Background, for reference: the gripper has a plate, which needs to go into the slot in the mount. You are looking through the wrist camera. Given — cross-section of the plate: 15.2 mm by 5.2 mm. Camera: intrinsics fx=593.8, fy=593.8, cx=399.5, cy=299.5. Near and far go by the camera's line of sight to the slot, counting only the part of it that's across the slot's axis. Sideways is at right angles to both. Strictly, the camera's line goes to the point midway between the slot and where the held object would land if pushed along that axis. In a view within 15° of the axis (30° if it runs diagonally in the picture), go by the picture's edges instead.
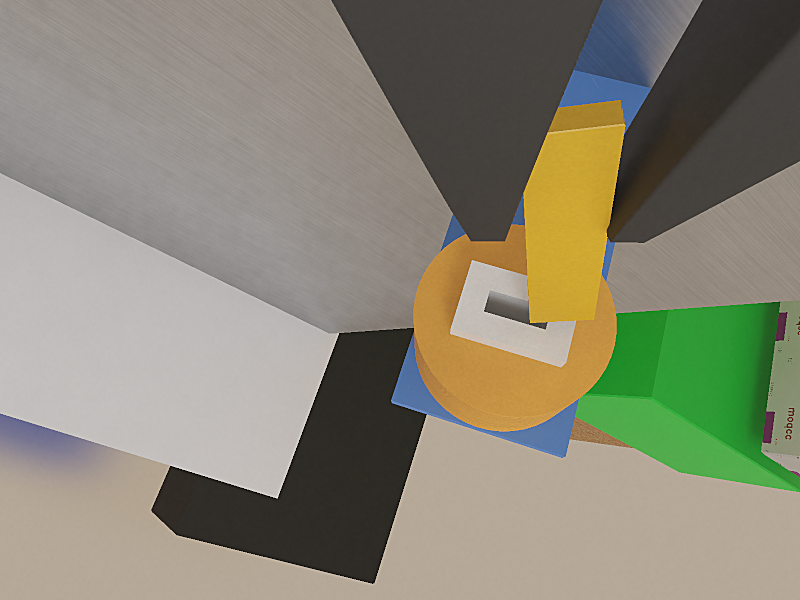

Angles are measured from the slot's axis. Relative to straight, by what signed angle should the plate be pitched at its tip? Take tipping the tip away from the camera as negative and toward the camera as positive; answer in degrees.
-2°
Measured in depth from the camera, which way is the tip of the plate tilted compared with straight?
Toward the camera
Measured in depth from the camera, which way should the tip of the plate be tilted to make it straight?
Away from the camera
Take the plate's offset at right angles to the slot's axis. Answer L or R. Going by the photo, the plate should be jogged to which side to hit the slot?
L
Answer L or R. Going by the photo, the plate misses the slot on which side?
R
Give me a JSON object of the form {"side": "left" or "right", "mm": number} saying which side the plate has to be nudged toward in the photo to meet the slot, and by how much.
{"side": "left", "mm": 9.4}
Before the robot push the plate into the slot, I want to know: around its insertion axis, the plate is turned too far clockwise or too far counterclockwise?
Too far counterclockwise
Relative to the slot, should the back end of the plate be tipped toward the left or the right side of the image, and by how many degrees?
Toward the right side, 13 degrees
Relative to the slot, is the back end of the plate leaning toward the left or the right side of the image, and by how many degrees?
Toward the left side, 13 degrees
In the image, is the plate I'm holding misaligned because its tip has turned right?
Yes
